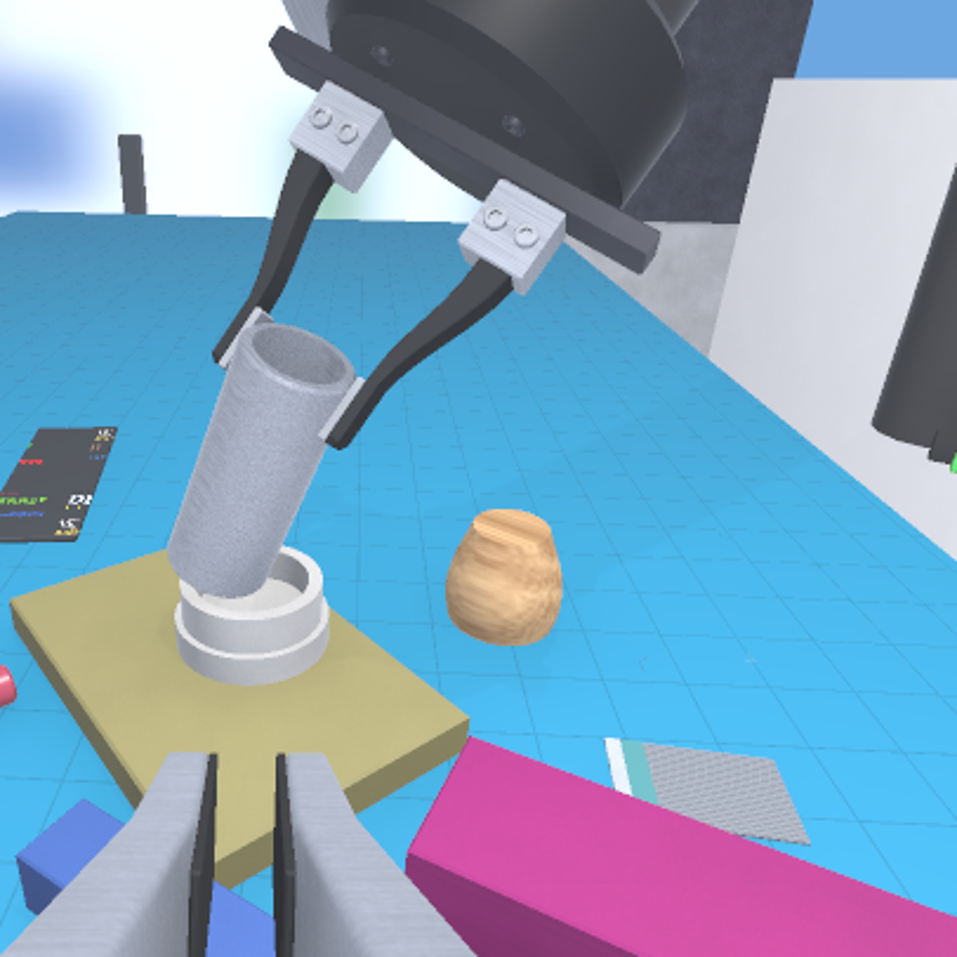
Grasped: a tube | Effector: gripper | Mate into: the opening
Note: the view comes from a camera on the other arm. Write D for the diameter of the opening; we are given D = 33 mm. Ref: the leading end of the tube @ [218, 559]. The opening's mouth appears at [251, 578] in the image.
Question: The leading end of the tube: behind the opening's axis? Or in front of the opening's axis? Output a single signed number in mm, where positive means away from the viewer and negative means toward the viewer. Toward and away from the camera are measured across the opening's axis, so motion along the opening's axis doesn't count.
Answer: 2.0
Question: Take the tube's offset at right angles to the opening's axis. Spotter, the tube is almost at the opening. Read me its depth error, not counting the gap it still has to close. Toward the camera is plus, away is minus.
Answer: -2.0 mm
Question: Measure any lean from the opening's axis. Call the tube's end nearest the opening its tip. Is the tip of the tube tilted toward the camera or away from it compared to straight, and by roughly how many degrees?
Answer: Away from the camera, 13°
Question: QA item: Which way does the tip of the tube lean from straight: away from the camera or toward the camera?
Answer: The tip leans 13° away from the camera.
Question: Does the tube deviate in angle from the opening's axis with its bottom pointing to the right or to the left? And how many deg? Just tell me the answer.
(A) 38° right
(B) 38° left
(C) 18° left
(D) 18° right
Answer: C
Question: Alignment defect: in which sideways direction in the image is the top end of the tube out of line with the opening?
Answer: Right
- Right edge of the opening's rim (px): [308, 575]
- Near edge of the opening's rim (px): [253, 611]
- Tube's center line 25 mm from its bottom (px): [244, 493]
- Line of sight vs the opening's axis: 57°
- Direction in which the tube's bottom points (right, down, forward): [-0.35, 0.75, 0.57]
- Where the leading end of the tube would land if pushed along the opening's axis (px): [219, 575]
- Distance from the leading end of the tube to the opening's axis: 9.3 mm
